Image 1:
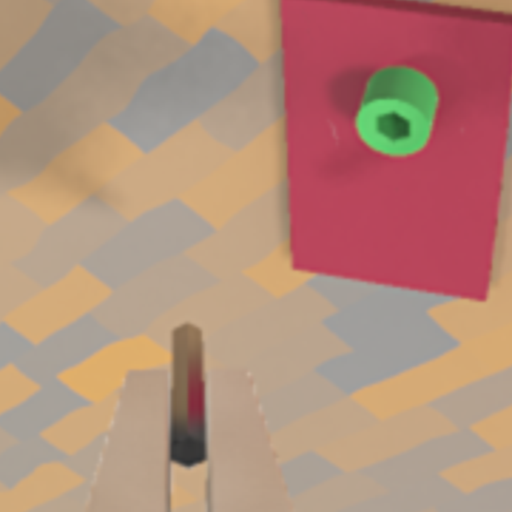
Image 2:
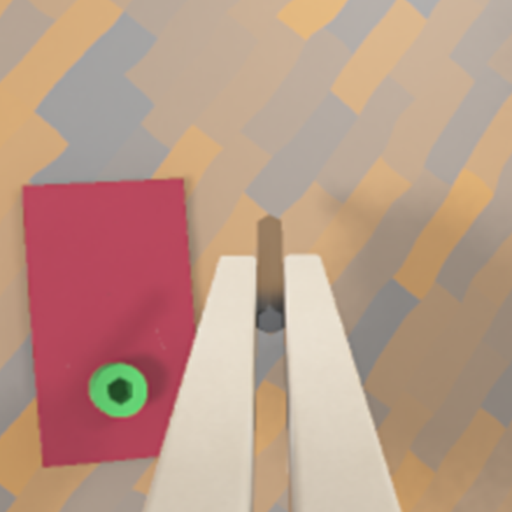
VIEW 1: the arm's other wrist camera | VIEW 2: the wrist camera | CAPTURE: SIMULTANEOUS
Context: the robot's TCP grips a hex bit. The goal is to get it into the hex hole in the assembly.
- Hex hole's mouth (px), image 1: [392, 127]
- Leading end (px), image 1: [187, 336]
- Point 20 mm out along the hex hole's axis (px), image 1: [361, 236]
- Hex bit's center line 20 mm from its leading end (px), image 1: [187, 401]
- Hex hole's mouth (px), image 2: [120, 390]
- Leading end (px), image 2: [269, 226]
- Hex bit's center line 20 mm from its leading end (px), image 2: [270, 278]
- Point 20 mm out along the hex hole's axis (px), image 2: [141, 399]
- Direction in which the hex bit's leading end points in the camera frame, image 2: [0.03, -0.31, 0.95]
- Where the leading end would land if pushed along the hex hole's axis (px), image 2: [238, 234]
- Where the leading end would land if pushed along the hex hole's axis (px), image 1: [225, 240]
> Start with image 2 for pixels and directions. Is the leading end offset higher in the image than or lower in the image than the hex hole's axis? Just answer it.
Higher
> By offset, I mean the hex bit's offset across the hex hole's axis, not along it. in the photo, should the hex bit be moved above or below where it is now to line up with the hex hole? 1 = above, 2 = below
2
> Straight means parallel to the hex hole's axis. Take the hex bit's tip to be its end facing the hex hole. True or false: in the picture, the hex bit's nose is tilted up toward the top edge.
True
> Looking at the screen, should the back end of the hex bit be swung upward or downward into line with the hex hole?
upward
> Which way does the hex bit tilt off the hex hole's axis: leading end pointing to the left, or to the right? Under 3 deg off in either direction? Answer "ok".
Right
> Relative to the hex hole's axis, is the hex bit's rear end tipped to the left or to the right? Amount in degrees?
Left, 15 deg
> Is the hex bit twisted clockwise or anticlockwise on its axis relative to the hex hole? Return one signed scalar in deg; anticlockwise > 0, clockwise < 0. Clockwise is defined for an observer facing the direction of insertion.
0
